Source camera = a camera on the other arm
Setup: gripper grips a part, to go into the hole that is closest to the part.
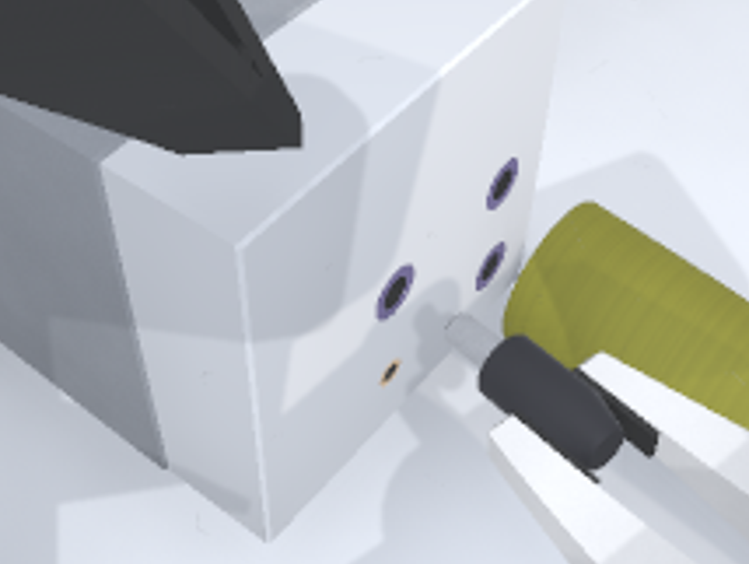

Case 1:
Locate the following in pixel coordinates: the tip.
(455, 325)
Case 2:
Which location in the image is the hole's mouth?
(395, 292)
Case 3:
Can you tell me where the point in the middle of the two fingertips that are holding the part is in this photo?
(542, 400)
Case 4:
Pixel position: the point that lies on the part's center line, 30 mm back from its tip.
(595, 440)
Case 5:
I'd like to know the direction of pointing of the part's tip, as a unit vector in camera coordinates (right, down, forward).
[-0.55, -0.54, 0.63]
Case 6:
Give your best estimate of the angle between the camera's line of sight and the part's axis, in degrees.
58.1°
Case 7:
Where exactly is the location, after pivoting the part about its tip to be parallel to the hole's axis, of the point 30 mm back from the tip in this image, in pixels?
(621, 427)
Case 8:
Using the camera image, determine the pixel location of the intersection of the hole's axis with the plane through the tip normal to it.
(456, 329)
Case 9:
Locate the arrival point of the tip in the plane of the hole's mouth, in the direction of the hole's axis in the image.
(392, 287)
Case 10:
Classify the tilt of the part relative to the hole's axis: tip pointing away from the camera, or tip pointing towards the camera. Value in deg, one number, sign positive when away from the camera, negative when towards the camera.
14.4
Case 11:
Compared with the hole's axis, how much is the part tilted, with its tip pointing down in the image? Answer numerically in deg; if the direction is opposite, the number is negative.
-6.5
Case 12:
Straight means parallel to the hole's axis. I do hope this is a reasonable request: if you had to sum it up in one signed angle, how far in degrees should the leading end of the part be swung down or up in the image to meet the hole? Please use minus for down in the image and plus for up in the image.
-6.5°
